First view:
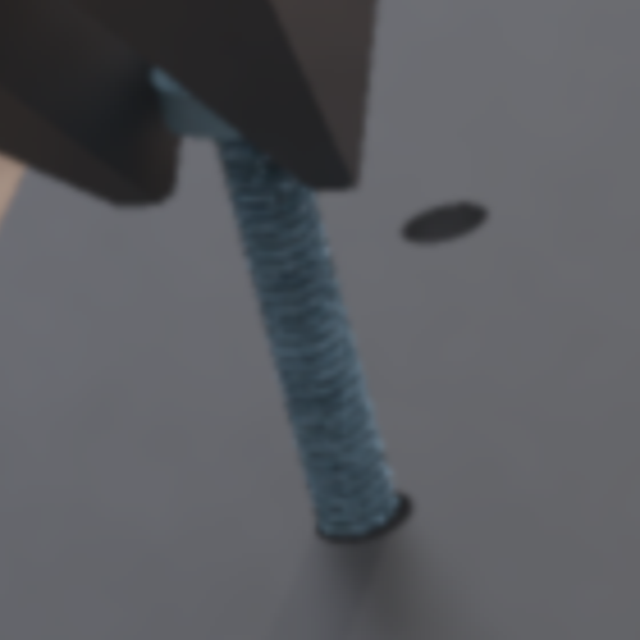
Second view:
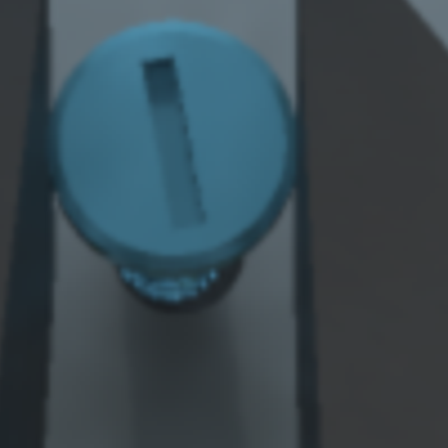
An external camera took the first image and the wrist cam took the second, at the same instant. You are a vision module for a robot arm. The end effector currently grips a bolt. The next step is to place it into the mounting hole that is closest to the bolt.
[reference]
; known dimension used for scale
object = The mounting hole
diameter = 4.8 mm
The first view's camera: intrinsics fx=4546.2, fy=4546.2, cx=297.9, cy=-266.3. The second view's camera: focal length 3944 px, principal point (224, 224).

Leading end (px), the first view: (357, 513)
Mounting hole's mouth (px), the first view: (364, 516)
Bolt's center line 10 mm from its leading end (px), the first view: (307, 327)
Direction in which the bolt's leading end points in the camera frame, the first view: [0.23, 0.91, 0.33]
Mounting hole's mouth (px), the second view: (178, 248)
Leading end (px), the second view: (170, 247)
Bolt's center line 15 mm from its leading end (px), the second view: (171, 188)
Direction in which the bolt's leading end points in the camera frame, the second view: [-0.02, 0.13, 0.99]
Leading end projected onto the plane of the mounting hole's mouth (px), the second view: (170, 248)
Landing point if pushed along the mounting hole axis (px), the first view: (358, 517)
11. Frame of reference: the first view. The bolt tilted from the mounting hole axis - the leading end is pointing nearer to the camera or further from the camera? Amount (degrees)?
2° further
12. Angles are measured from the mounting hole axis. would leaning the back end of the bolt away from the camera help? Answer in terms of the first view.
yes
